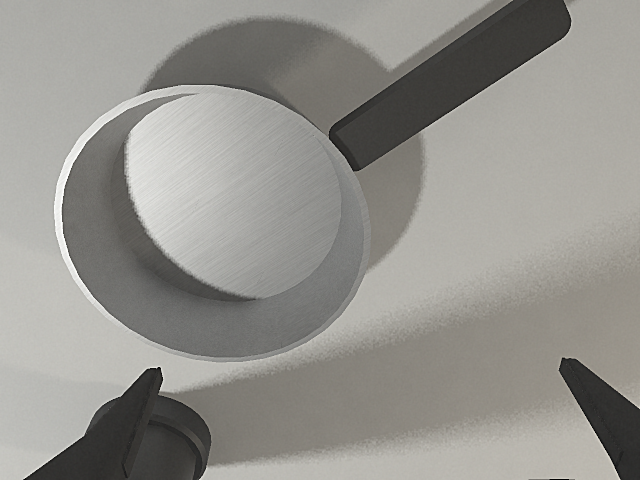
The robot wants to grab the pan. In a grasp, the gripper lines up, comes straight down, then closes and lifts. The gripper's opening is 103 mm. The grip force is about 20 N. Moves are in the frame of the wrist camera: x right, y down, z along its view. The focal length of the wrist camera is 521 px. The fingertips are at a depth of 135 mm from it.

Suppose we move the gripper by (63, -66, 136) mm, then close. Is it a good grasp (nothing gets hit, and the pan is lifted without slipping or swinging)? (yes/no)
no

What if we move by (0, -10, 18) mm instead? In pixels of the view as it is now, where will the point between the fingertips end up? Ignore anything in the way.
(356, 317)

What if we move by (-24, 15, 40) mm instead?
(278, 385)

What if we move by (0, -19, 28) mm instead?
(354, 286)

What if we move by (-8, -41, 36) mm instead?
(327, 216)

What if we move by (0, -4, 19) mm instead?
(356, 337)

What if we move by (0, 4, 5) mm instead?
(358, 380)

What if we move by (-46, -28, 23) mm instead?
(203, 258)

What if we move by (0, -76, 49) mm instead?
(350, 119)
